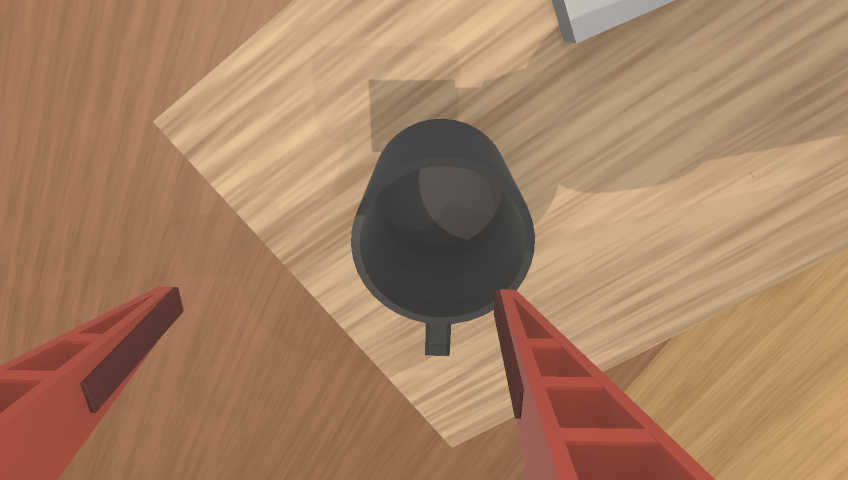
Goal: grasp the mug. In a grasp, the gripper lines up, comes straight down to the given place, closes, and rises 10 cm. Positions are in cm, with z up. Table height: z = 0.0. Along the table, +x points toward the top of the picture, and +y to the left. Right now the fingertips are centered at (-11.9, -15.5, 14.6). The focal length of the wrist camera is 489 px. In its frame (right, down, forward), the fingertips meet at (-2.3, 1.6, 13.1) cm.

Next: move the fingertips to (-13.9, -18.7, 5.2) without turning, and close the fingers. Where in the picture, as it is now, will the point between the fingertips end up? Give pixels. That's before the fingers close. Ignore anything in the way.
(447, 232)

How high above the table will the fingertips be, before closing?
5.2 cm

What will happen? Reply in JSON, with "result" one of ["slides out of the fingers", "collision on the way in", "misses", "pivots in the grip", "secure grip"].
{"result": "secure grip"}

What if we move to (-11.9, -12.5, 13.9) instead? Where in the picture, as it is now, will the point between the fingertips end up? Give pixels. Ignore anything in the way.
(235, 287)

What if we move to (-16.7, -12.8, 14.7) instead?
(258, 437)

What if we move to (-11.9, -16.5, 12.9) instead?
(381, 271)

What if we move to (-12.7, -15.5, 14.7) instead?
(338, 326)
